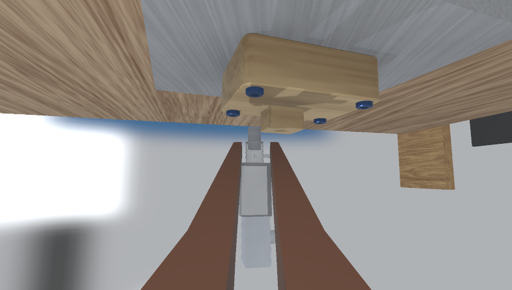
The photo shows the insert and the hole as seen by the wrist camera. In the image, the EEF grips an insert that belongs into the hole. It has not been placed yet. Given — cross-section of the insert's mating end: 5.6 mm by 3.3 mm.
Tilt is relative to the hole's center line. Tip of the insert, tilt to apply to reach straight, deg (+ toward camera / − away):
5°
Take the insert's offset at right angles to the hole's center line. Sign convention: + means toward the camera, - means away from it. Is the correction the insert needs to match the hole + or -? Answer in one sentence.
The correction is -.
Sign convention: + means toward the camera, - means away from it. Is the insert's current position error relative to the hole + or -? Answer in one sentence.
The error is +.
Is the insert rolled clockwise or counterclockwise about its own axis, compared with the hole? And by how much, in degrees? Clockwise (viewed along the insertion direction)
Hard to tell from this view: somewhere between 10 degrees clockwise and 27 degrees counterclockwise. I'd look again from closer, or from another side.
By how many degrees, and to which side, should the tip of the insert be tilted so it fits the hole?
2° to the right
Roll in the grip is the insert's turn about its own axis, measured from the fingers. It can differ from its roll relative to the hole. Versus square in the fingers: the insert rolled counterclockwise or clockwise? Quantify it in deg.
Can't tell exactly from this view: probably between 42 degrees clockwise and 5 degrees clockwise. I'd look again from closer, or from another side.
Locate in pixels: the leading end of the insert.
[254, 127]
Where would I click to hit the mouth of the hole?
[281, 131]
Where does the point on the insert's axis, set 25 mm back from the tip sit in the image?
[254, 185]
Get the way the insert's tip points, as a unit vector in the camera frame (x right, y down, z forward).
[-0.01, -0.98, 0.20]
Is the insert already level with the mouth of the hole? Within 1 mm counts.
yes
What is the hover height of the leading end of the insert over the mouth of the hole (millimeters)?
0.6
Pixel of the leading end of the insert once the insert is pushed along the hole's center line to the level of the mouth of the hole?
[254, 126]
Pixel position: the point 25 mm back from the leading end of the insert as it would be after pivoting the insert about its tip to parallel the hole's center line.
[253, 186]
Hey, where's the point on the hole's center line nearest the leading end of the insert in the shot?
[281, 132]
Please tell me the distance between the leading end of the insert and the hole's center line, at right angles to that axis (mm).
16.6
